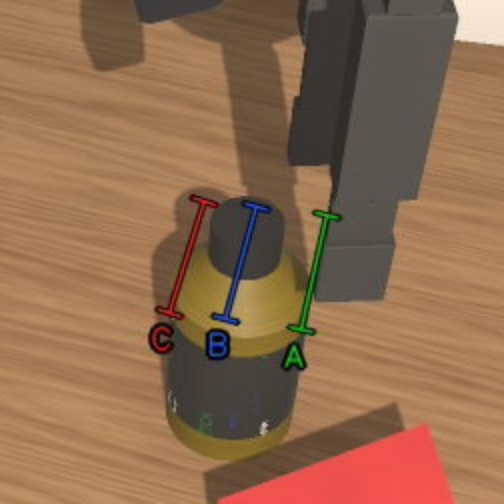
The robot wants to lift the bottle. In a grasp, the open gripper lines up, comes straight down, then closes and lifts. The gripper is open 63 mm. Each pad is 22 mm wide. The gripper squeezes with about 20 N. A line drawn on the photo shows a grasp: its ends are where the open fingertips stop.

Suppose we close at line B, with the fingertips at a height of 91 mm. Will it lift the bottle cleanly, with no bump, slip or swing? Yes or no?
Yes
